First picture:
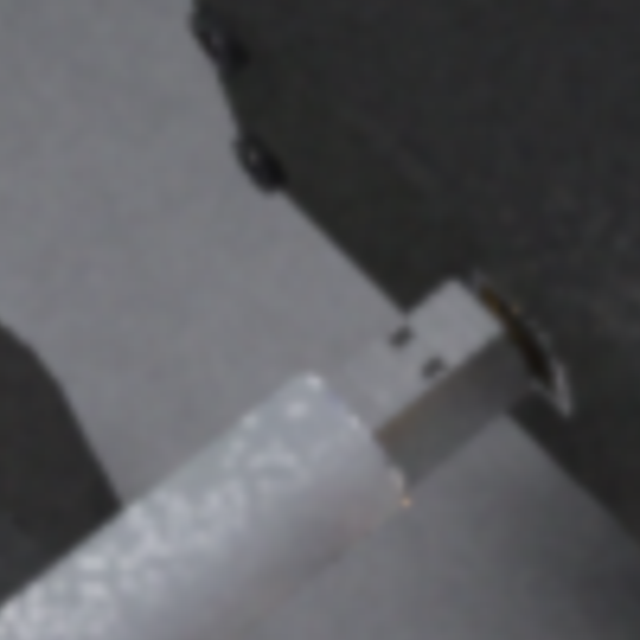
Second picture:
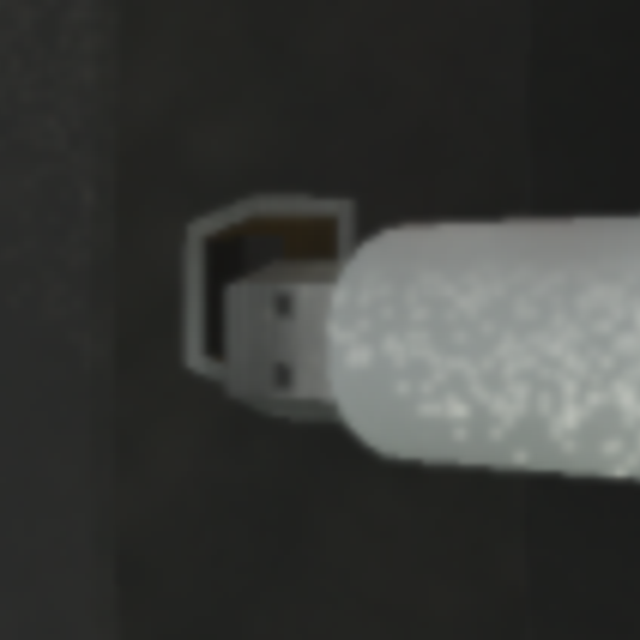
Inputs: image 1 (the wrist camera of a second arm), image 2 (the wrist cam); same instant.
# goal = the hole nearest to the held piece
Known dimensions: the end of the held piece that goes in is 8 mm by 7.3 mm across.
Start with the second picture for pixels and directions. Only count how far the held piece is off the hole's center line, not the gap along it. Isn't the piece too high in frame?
No

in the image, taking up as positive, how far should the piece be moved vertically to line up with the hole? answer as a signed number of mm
+2.3 mm

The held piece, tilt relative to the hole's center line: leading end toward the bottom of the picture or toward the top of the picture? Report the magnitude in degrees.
up, 1°

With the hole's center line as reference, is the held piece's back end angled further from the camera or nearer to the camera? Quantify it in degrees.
further, 7°
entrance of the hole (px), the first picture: [517, 337]
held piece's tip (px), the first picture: [492, 327]
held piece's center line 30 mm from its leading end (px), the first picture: [151, 601]
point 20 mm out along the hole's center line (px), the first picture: [287, 506]
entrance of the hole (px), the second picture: [270, 296]
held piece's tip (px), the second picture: [284, 340]
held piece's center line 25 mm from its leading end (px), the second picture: [589, 346]
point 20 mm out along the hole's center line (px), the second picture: [461, 288]
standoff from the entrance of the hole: 0.6 mm
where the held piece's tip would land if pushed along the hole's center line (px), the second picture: [279, 340]
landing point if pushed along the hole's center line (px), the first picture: [498, 322]
